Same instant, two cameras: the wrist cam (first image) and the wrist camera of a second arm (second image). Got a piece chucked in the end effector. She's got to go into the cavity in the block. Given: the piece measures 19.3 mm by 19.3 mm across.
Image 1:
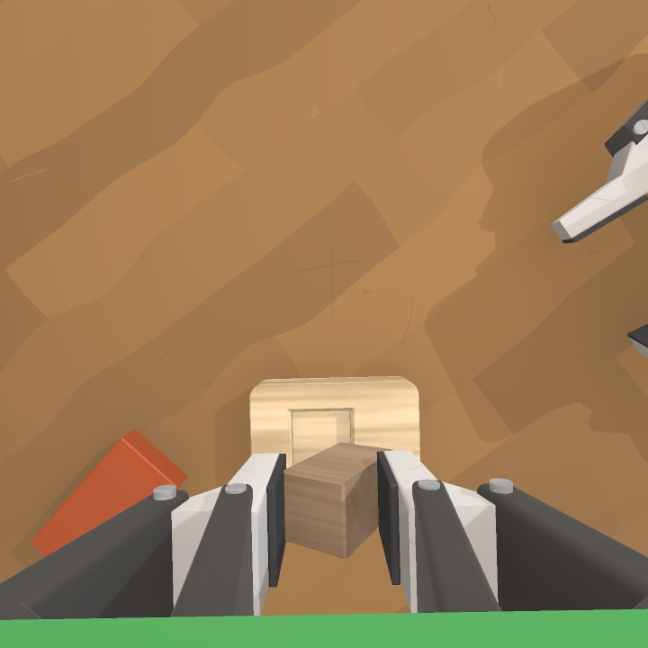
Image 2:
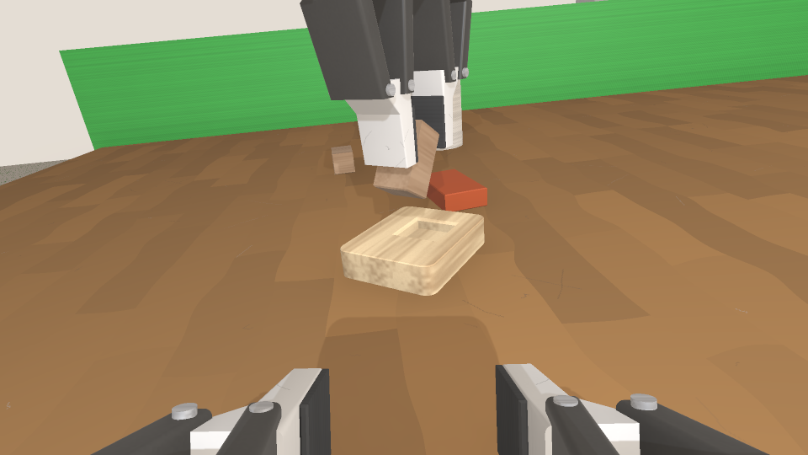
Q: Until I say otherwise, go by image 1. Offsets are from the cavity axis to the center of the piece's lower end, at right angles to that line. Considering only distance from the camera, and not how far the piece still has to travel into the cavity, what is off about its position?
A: It is too far from the camera
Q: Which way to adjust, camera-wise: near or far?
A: Near.
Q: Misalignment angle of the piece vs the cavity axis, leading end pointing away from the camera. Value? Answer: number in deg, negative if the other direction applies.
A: +4
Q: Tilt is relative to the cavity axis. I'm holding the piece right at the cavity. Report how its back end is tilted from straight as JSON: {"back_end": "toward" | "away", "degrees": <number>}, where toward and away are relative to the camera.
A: {"back_end": "toward", "degrees": 4}
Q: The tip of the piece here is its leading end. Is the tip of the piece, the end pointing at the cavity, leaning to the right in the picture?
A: Yes
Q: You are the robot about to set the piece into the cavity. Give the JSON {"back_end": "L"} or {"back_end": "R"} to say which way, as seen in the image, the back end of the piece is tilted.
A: {"back_end": "L"}
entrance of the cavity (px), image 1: (321, 441)
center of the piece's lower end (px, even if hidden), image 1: (367, 474)
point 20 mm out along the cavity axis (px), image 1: (320, 458)
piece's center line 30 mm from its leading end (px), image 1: (320, 507)
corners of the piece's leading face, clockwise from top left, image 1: (343, 443), (392, 450), (393, 506), (344, 496)
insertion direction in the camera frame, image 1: [0.01, 0.00, 1.00]
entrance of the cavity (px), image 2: (425, 228)
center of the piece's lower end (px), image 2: (399, 193)
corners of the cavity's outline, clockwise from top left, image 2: (395, 233), (417, 218), (455, 223), (435, 240)
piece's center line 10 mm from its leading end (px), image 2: (404, 173)
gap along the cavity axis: 2.45 cm
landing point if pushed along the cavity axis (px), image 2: (404, 238)
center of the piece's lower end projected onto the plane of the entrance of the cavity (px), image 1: (361, 451)
